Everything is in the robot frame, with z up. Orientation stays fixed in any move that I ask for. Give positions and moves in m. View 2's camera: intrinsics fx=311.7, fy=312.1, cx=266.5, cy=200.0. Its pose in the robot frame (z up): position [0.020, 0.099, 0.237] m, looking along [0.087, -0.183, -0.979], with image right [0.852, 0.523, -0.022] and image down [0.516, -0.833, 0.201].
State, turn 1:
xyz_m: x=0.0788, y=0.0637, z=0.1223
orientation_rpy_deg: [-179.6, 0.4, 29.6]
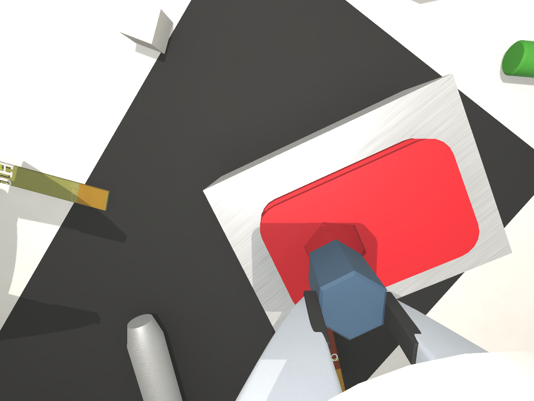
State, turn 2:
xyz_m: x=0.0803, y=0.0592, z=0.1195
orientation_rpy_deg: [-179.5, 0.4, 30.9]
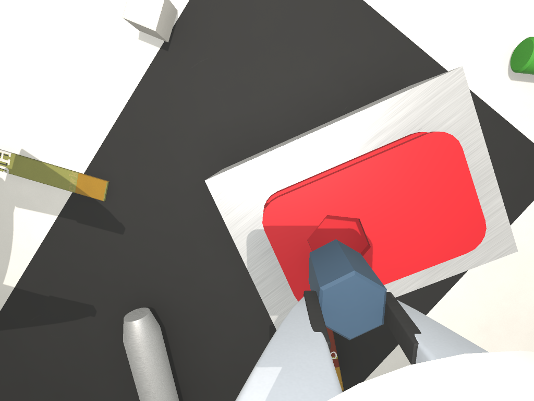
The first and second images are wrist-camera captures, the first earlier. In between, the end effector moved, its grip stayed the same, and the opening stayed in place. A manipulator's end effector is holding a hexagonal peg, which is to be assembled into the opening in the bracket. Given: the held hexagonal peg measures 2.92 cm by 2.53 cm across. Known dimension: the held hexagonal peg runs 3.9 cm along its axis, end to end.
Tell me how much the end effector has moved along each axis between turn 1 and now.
x=0.0015, y=-0.0045, z=-0.0028
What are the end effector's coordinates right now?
x=0.0803, y=0.0592, z=0.1195
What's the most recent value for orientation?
[-179.5, 0.4, 30.9]
